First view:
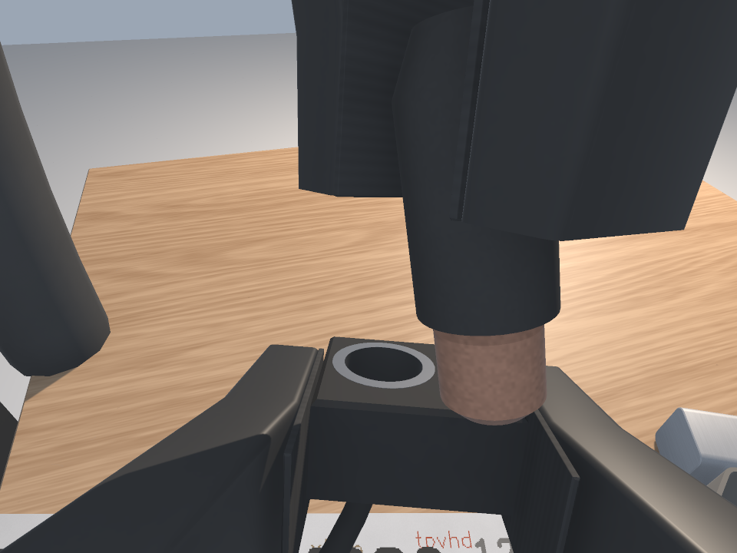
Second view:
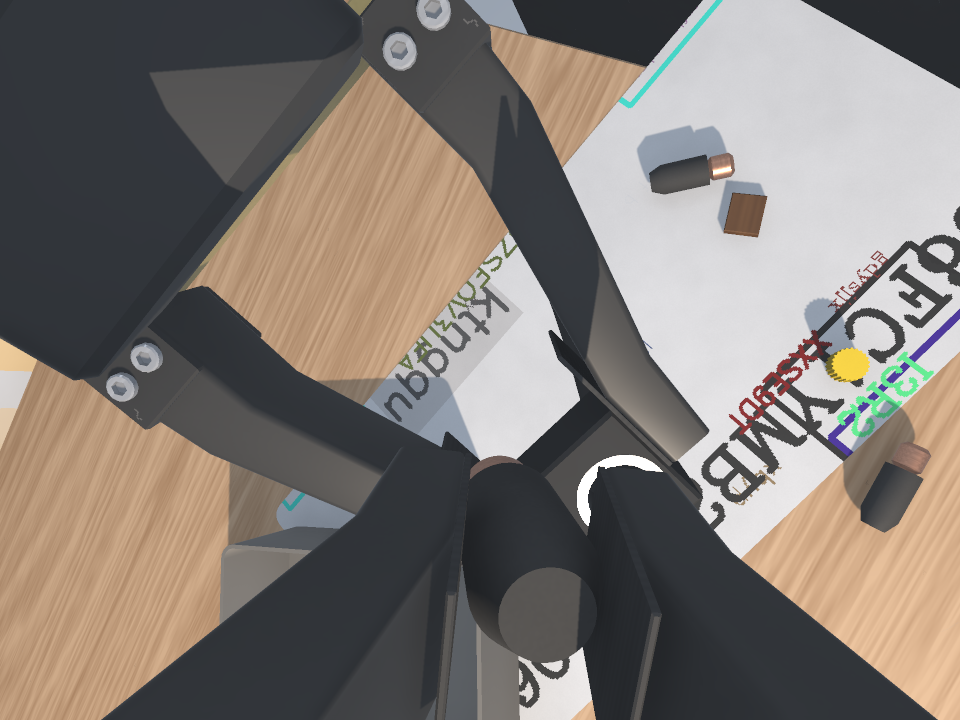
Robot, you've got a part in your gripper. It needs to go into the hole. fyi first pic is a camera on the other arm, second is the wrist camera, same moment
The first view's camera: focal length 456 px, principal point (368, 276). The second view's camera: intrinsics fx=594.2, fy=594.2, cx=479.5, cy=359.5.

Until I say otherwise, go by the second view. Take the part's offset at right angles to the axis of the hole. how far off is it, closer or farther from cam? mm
closer, 10 mm
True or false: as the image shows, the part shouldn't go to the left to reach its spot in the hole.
True
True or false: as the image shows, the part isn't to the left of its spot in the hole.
False
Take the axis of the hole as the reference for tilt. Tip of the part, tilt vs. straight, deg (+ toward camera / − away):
-8°
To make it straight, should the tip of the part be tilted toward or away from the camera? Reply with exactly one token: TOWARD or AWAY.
TOWARD
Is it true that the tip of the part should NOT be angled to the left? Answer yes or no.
yes
